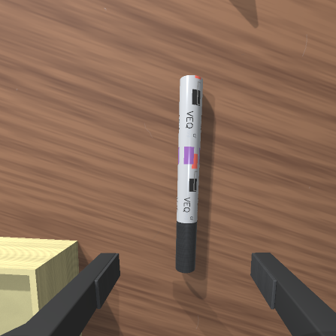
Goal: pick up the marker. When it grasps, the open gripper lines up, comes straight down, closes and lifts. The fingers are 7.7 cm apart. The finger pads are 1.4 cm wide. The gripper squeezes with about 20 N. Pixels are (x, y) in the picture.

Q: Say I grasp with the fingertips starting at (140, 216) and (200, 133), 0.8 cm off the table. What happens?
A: A finger hits the marker on the way in.
